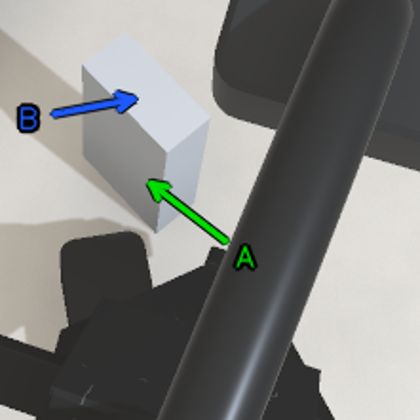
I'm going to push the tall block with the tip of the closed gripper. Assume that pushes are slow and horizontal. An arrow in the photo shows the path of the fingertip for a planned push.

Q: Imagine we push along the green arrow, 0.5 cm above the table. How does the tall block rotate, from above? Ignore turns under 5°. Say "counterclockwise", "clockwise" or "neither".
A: neither
